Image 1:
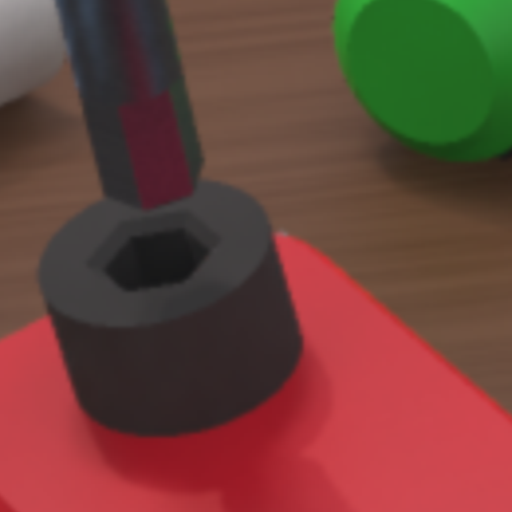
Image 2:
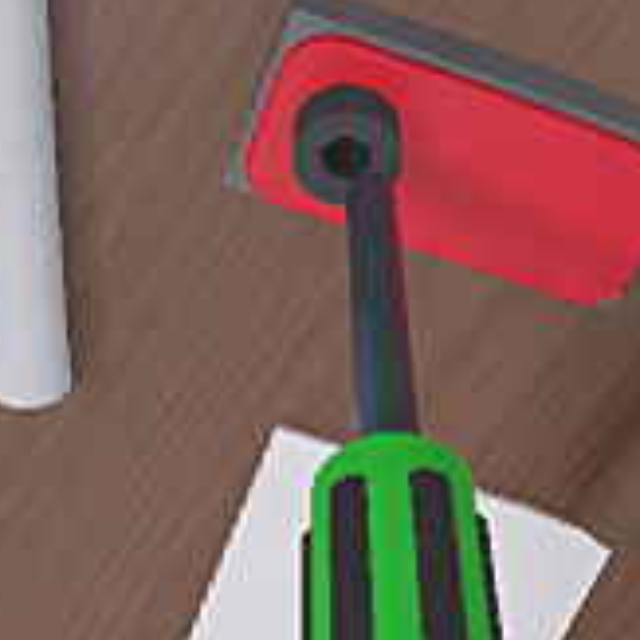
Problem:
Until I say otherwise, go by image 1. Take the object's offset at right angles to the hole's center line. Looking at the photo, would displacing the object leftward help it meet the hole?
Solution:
Yes
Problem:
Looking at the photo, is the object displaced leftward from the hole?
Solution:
No
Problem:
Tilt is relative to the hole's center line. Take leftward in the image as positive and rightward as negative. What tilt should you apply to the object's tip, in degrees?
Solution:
-2.7°
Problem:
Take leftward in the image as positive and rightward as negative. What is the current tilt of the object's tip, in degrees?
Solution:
2.7°
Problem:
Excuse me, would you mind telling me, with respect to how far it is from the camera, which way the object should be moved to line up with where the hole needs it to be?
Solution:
Farther from the camera
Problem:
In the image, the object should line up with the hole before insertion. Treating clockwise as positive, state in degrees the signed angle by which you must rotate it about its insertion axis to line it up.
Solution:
+19.3°
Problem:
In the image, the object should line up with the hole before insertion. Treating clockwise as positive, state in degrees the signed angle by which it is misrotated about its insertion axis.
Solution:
-19.3°
